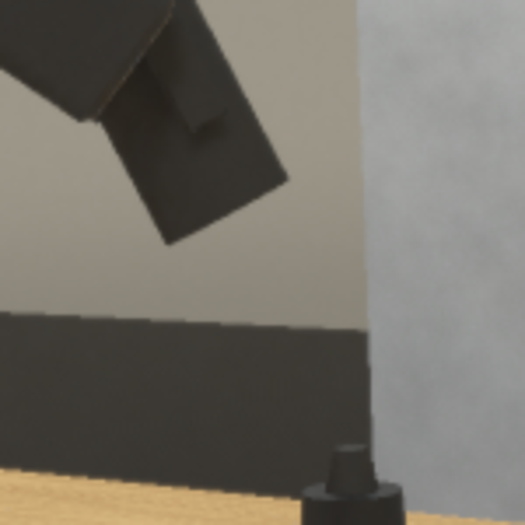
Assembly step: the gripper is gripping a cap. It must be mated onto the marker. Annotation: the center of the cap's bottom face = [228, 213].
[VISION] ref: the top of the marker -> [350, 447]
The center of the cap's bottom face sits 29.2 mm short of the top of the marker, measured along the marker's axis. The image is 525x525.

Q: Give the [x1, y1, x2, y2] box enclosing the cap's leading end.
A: [167, 180, 290, 247]

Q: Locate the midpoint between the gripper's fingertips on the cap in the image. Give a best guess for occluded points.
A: [139, 68]

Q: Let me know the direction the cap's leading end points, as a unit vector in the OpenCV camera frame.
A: [0.47, 0.87, 0.16]

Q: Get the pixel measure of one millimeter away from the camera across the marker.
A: 1.5

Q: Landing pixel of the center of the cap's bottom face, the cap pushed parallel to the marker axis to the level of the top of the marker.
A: [240, 462]

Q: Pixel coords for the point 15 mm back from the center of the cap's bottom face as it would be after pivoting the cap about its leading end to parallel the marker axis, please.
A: [221, 80]

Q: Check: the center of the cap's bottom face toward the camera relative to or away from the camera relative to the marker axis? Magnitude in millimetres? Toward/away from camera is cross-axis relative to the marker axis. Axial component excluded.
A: Hard to tell from this view: somewhere between 10 mm toward and 0 mm. A closer look or another angle would help.

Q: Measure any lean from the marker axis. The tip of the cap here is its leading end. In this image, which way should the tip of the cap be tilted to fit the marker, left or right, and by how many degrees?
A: Left, 25 degrees

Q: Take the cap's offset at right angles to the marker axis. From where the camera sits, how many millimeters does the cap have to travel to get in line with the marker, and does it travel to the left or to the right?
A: 13 mm, to the right
